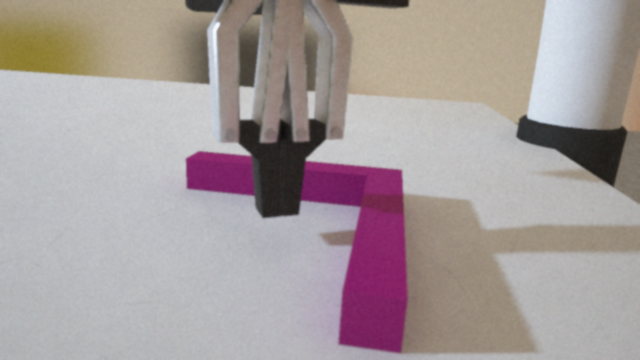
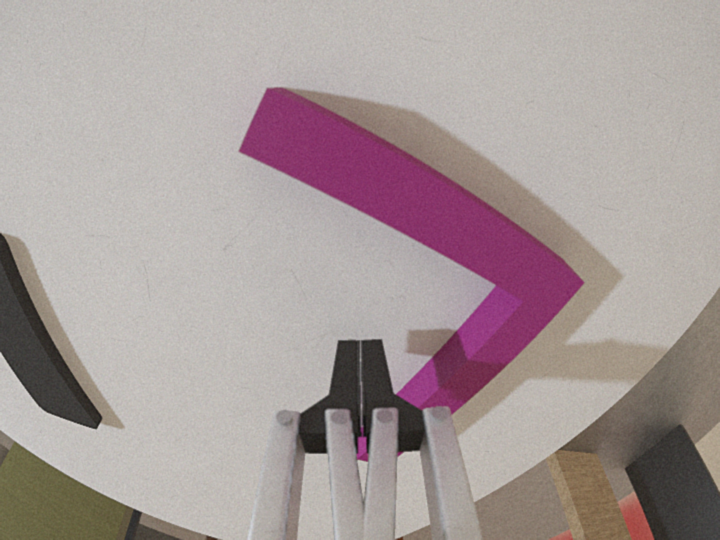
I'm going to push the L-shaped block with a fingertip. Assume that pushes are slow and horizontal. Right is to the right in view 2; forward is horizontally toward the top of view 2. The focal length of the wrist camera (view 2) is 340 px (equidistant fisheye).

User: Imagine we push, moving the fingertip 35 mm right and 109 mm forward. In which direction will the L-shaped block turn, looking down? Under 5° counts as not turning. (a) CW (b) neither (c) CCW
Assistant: a

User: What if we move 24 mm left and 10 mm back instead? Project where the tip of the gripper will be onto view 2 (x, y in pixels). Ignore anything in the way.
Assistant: (298, 369)

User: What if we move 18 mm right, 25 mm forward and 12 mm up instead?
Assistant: (421, 319)
